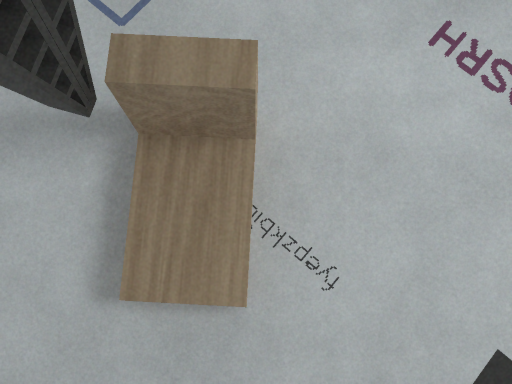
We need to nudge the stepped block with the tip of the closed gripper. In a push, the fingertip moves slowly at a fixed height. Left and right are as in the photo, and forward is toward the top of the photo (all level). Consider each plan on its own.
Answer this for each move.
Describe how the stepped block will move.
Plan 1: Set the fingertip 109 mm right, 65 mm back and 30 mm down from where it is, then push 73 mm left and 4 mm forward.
It slides, and turns clockwise by about 30° (seen from above).
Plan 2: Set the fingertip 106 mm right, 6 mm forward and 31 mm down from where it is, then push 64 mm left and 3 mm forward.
It slides, and turns counterclockwise by about 35° (seen from above).
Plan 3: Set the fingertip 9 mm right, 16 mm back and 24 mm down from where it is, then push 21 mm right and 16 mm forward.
It slides, and turns clockwise by about 20° (seen from above).
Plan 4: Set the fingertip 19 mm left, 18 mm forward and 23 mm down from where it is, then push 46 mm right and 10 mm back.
It slides, and turns clockwise by about 20° (seen from above).
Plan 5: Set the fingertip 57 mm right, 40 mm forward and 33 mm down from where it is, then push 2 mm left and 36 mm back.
It slides, and turns clockwise by about 15° (seen from above).
